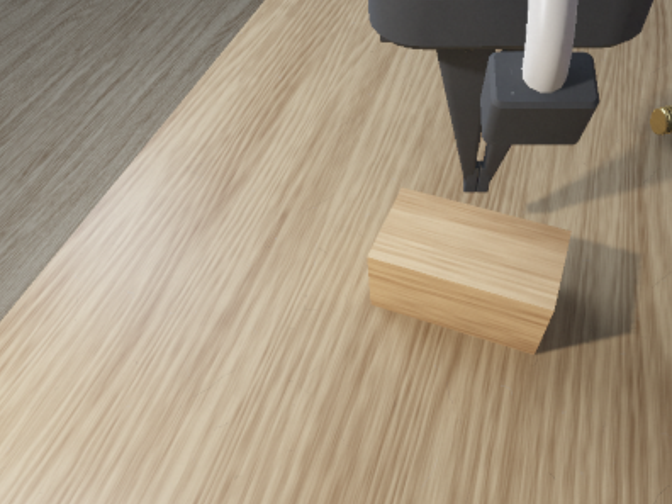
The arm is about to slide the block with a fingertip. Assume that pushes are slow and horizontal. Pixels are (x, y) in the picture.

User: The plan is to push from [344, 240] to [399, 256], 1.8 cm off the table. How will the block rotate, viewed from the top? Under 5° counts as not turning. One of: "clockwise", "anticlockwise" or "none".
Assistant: none
